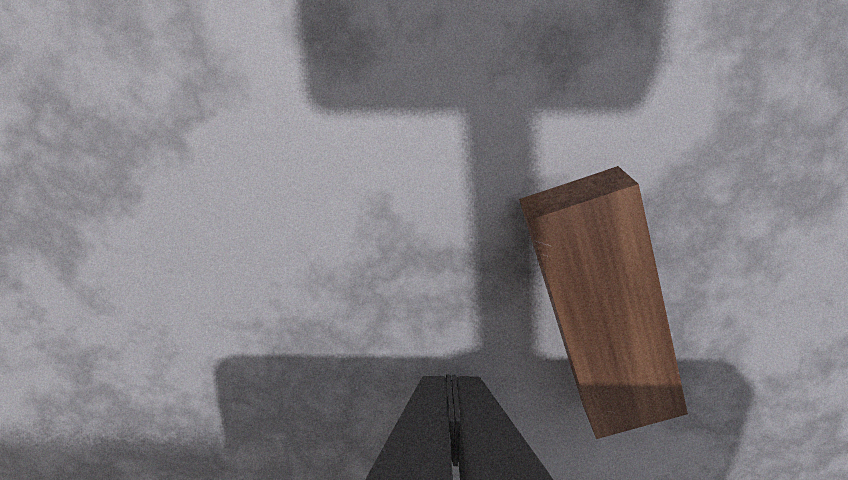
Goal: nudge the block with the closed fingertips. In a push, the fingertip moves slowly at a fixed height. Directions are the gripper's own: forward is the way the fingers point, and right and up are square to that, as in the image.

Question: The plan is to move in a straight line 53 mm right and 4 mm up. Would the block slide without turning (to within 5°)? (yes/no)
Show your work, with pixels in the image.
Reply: The push goes from [449, 396] to [654, 387].
In the image, it goes mostly right.
The center of mass is at [606, 310]. Projected to the push's height, it's at [603, 305].
The push's line passes below the center of mass.
Pushing right, below the center of mass, turns it counterclockwise.
Answer: no

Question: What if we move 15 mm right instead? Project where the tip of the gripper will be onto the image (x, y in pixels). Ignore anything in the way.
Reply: [506, 395]
